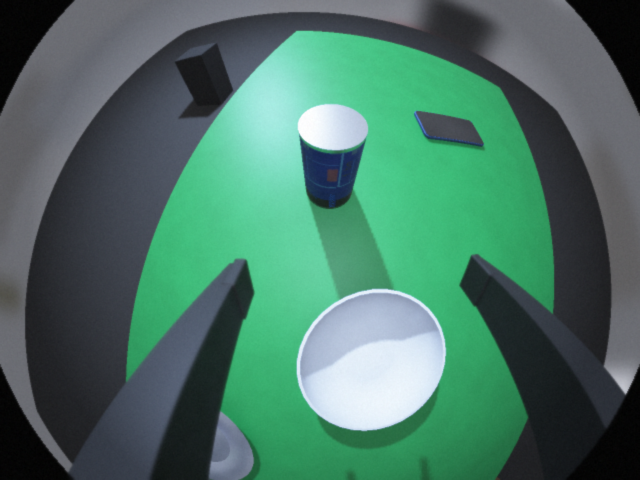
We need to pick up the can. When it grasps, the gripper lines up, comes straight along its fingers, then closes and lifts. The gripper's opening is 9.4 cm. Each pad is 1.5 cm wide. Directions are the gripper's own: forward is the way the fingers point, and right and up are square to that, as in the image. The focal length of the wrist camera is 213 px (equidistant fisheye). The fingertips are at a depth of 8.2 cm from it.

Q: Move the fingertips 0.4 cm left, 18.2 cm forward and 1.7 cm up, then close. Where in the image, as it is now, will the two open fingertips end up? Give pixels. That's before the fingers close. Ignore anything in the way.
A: (291, 164) and (372, 165)

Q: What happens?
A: It's held firmly, and lifts cleanly.

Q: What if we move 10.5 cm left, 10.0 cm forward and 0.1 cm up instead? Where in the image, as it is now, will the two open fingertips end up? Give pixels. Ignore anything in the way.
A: (178, 205) and (272, 198)

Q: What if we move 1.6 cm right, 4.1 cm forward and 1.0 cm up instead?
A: (297, 214) and (453, 216)
